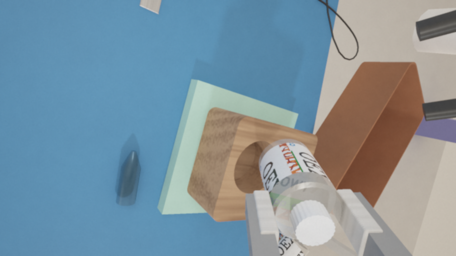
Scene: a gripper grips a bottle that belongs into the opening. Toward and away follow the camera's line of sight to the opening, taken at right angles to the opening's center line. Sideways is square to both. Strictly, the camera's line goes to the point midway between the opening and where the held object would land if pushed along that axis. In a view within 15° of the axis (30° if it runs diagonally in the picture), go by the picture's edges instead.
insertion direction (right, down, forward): [-0.56, -0.22, 0.80]
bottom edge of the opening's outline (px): (244, 192)

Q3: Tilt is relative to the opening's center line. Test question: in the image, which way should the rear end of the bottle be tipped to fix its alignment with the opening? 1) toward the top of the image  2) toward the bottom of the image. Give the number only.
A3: 1

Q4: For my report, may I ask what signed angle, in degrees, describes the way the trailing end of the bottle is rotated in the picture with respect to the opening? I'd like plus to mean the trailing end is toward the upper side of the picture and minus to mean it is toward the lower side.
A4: -23°

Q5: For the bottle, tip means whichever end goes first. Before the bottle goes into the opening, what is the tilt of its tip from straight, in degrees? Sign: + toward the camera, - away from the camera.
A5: -26°

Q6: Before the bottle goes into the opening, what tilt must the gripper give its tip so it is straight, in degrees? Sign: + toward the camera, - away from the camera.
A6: +26°
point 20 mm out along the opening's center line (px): (272, 176)
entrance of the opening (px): (256, 167)
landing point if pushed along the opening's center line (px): (263, 152)
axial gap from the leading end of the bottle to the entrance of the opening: 0.024 m
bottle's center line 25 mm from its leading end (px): (292, 179)
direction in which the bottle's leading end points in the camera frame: [-0.01, -0.37, 0.93]
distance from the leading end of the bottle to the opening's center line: 0.015 m
